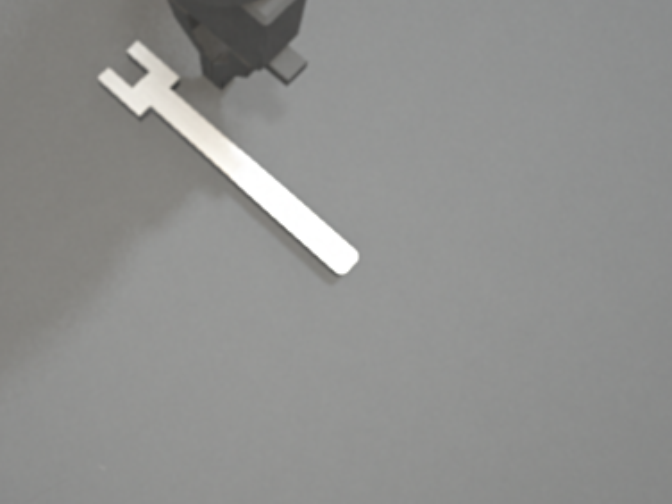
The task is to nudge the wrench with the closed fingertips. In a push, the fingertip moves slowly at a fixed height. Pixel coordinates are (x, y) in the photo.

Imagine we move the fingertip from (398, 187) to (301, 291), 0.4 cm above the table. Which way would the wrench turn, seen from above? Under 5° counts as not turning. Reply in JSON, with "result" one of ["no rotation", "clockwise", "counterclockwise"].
{"result": "clockwise"}
